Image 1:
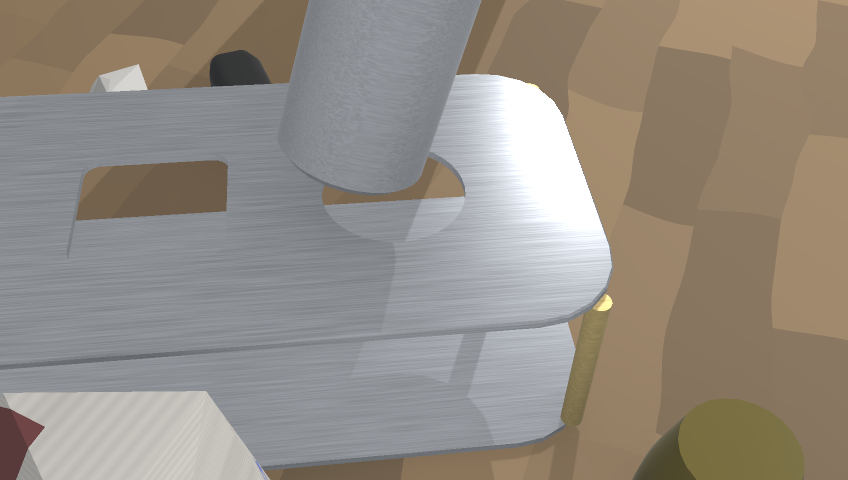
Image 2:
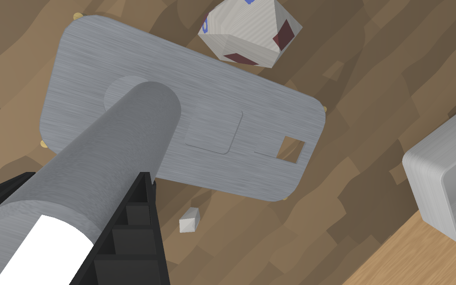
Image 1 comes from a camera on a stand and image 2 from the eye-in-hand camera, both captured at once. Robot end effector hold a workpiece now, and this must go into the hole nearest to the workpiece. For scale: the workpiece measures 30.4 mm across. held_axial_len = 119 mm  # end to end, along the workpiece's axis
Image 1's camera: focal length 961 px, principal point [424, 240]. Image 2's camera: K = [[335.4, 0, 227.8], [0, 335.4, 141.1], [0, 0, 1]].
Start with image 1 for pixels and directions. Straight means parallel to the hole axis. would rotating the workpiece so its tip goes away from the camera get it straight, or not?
yes
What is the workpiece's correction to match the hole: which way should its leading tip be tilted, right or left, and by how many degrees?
Right, 15.5 degrees
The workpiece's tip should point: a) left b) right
b
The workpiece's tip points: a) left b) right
a
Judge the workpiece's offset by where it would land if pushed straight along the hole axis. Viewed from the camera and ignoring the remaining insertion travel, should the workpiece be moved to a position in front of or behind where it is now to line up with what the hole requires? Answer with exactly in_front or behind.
behind
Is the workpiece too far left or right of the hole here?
left
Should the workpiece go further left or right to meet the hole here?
right
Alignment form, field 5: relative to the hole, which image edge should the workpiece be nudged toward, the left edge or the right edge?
Right edge
